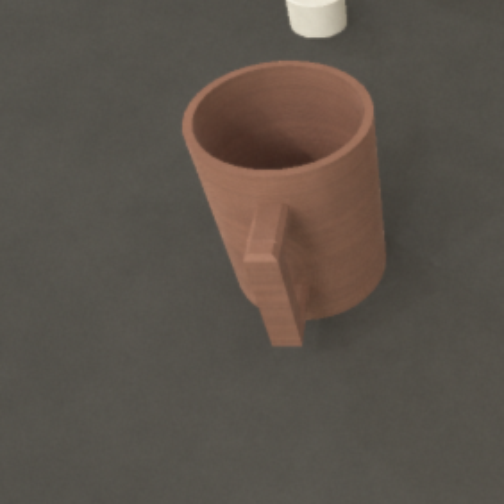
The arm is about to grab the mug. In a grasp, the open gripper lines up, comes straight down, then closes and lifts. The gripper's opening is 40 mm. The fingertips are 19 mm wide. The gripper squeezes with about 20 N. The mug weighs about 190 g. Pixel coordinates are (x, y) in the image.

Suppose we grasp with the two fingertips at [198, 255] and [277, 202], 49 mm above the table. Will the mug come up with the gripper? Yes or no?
Yes
